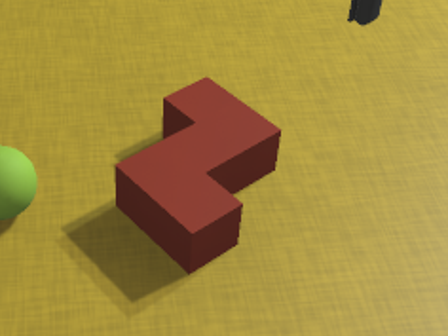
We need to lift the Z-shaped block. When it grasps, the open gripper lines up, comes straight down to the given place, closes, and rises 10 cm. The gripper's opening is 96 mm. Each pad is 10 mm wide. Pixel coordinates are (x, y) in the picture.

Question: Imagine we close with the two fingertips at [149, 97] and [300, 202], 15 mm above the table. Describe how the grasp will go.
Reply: It's held firmly, and lifts cleanly.
